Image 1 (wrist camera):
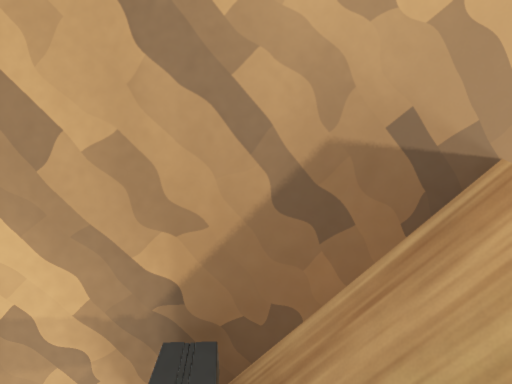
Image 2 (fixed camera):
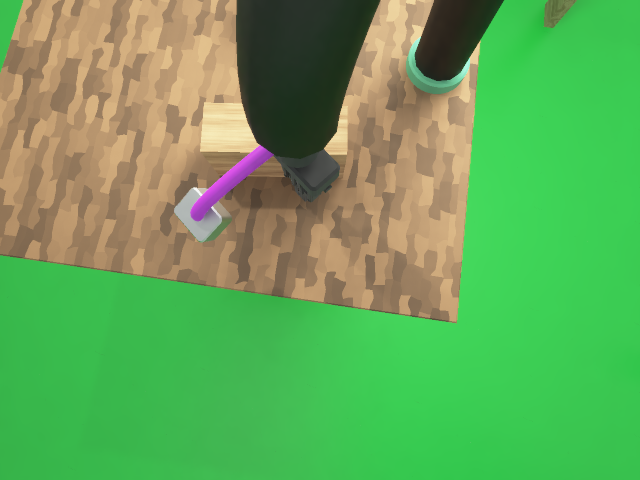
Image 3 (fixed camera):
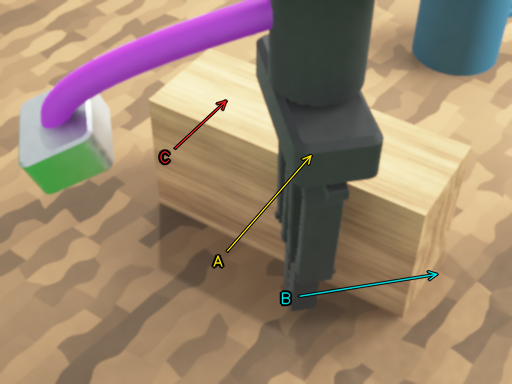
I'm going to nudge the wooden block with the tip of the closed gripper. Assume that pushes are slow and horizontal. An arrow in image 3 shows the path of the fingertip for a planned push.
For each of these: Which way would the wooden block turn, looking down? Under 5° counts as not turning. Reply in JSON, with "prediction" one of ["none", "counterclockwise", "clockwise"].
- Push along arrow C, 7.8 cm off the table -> {"prediction": "clockwise"}
